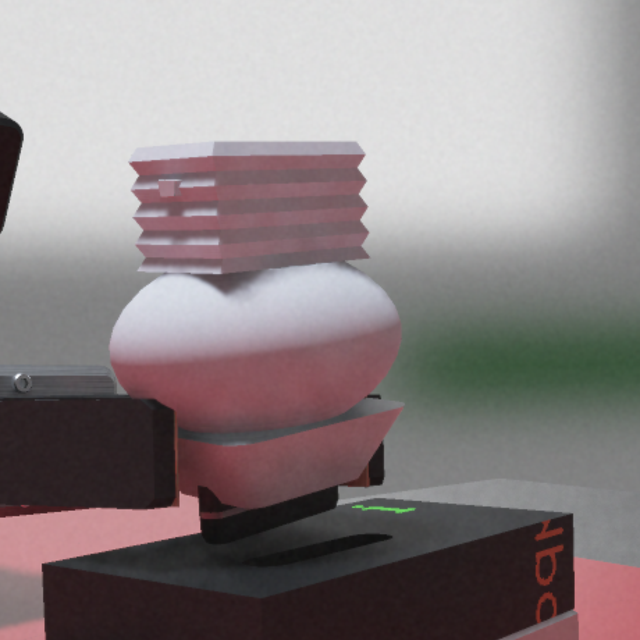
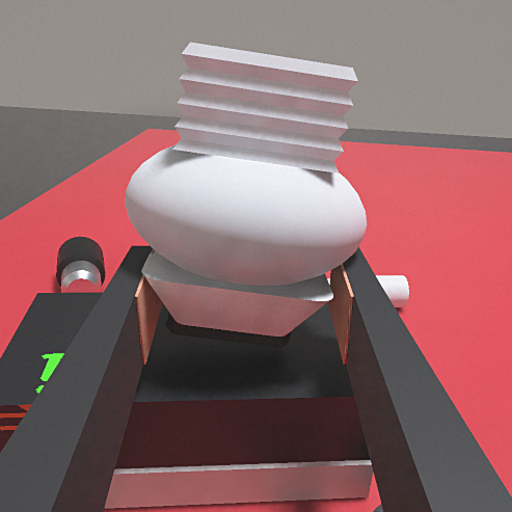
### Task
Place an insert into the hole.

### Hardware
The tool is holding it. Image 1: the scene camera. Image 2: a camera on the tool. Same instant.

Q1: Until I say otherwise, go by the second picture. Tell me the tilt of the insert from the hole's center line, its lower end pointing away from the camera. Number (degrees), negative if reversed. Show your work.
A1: If it were straight, the insert would be seen about 57° from end-on
It's seen about 62° from end-on
Its back end leans 62 - 57 = 5° away from the camera, so its lower end points towards the camera
Final answer: -5
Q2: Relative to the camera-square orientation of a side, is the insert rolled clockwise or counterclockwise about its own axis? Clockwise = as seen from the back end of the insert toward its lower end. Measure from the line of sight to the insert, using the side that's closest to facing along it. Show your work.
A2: Across its lower end, its midline runs from (171, 329) to (284, 343)
Square to the camera, that would run from (171, 327) to (284, 344)
So it's rolled about 3° counterclockwise
Final answer: counterclockwise
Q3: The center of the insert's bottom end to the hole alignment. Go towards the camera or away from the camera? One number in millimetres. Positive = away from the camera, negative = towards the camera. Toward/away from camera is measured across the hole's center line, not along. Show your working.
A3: The second picture: lower end at (228, 336), hole at (229, 322)
The first picture: lower end at (273, 523), hole at (321, 548)
Let g be the gap along the axis, d the offset away from the second picture's camera, and s the offset to the right in the second picture
s ≈ -0.1 mm
In the second picture it looks -3.4 mm out along the axis: 0.85 g + 0.52 d = -3.4
In the first picture it looks 5.0 mm out along the axis: 0.98 g - 0.12 d - 0.12 s = 5.0
Solving: g = 3.6 mm, d = -12.4 mm
Final answer: 12.4
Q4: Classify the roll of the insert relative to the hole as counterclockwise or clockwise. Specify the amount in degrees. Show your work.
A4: Across its lower end, its midline runs from (171, 329) to (284, 343)
Matched to the hole, that would run from (170, 331) to (284, 340)
So it's rolled about 5° clockwise
Final answer: clockwise, 5°
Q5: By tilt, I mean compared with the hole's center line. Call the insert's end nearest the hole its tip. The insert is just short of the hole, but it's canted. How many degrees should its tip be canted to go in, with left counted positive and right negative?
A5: -6°
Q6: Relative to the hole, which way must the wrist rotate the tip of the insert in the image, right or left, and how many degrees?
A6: Right, 6 degrees
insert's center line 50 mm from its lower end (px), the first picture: (255, 242)
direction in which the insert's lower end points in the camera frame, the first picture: [0.04, 0.98, 0.19]
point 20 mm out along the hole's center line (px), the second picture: (230, 256)
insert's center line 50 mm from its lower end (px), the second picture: (258, 135)
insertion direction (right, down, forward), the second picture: [-0.04, 0.90, 0.43]
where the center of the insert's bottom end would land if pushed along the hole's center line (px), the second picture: (227, 347)
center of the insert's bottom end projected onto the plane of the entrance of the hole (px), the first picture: (274, 542)
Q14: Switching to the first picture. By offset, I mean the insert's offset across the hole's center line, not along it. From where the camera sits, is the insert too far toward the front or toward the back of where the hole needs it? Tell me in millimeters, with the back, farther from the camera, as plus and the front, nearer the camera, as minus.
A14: +8.9 mm
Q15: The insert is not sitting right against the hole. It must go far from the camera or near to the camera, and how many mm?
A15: Near to the camera, by 8.9 mm.
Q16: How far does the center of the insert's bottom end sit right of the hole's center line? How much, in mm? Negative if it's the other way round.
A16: -8.3
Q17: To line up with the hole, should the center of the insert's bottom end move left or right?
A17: right
